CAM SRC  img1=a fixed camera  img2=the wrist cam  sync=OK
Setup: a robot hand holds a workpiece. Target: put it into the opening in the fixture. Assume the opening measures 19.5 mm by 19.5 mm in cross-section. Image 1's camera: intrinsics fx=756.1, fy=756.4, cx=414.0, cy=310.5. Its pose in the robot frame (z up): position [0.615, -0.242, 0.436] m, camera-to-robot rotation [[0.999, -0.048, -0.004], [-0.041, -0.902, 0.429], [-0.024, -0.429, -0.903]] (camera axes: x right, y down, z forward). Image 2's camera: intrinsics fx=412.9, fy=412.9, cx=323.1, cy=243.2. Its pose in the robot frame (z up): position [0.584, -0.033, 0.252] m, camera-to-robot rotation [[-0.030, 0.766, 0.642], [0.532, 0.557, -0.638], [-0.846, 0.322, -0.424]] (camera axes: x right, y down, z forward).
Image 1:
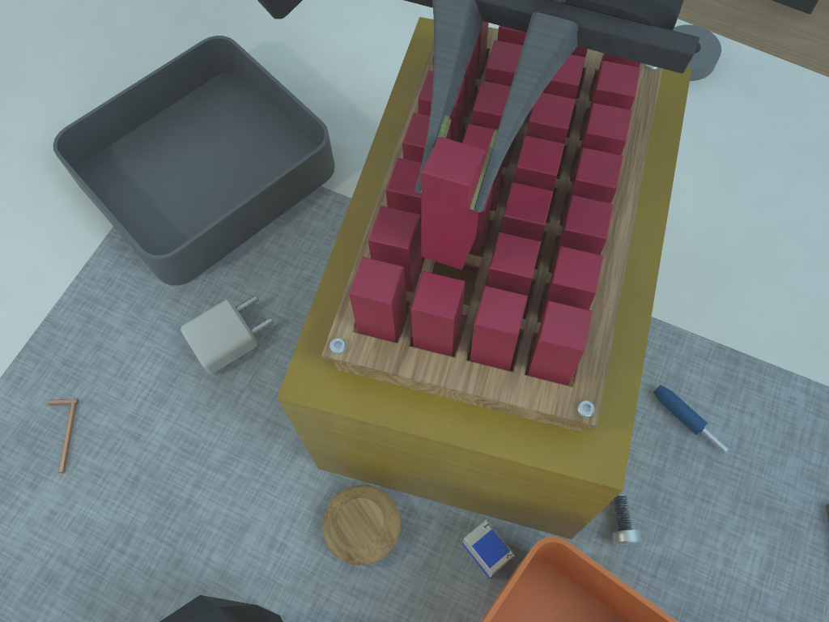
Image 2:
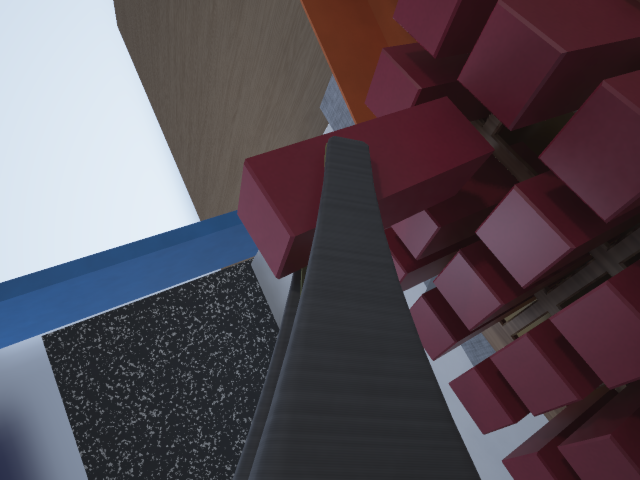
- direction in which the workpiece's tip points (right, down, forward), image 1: [0.01, 0.49, 0.87]

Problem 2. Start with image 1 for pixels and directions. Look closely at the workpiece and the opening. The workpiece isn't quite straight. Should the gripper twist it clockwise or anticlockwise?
anticlockwise

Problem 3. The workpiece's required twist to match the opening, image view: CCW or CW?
CCW
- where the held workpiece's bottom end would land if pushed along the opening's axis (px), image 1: [447, 283]
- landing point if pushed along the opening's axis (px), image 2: [533, 122]
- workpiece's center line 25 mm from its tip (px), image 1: [450, 208]
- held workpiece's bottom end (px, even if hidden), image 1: [448, 247]

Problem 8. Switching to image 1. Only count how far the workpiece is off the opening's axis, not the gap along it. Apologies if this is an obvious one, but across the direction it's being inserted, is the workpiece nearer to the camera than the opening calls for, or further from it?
nearer

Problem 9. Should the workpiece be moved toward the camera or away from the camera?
away from the camera

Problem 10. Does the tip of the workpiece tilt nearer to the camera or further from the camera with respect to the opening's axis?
nearer

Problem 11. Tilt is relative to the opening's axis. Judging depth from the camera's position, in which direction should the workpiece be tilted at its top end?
Toward the camera's position
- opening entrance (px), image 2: [535, 131]

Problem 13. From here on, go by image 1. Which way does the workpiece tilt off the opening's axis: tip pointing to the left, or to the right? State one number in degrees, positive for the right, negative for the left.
-1
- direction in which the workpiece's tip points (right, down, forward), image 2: [0.81, -0.37, 0.45]
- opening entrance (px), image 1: [452, 279]
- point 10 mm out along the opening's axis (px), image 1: [452, 268]

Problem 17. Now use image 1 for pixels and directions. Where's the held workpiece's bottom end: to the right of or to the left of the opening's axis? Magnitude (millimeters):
2 mm left
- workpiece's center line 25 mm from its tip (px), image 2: [373, 178]

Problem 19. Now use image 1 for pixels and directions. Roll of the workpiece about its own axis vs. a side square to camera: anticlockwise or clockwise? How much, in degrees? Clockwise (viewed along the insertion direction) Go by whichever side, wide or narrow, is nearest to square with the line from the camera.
17 degrees clockwise
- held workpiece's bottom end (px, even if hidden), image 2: [452, 147]
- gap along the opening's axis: 31 mm
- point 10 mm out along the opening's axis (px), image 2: [511, 139]
